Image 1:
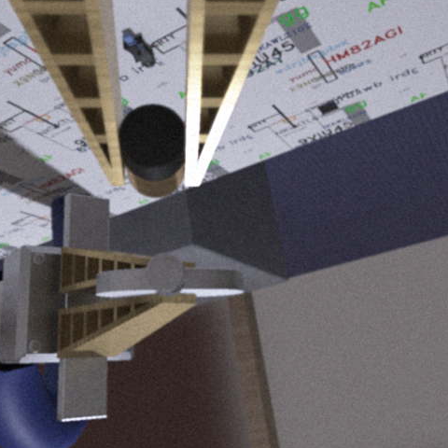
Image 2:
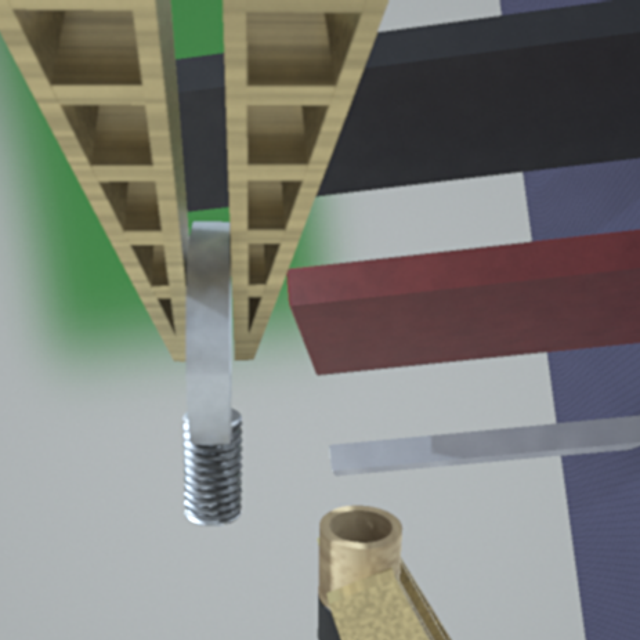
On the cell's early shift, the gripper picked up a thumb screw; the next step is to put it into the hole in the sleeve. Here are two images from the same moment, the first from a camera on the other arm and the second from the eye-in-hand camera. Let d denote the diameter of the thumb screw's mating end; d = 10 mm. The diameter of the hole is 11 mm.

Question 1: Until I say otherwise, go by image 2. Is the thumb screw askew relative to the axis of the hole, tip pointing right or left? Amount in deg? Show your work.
Tip at (213, 513)
30 mm back along its center line: (212, 347)
If it were straight, that would be at (206, 349)
The difference has a component of 5.3 px right
At about 6.29 px/mm, that's 5.3 / 6.29 = 0.8 mm
Its tail end leans asin(0.8 / 30) = 2° that way, so its tip points left
Answer: left, 2°

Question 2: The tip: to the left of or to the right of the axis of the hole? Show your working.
Tip at (213, 513), hole at (360, 526)
Gap along the axis ≈ 2.2 mm
Pushed straight in, it lands at (213, 525)
Its miss has a component of 146.8 px left
Scale that way ≈ 5.74 px/mm
Offset = 146.8 / 5.74 = 25.6 mm
Answer: left

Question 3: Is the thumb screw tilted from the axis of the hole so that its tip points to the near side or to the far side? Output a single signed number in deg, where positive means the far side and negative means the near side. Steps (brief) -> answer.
If it were straight, the thumb screw would be seen about 60° from end-on
It's seen about 62° from end-on
Its tail end leans 62 - 60 = 2° to the far side, so its tip points to the near side
Answer: -2
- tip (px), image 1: (165, 272)
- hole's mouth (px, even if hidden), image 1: (156, 170)
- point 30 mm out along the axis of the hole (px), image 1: (159, 201)
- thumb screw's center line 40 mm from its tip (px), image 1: (170, 285)
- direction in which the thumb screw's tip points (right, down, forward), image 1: [0.01, -0.21, -0.98]
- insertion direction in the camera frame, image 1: [0.04, -0.24, -0.97]
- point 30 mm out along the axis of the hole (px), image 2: (367, 363)
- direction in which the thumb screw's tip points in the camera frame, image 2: [-0.03, 0.93, 0.37]
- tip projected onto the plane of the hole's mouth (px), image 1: (165, 270)
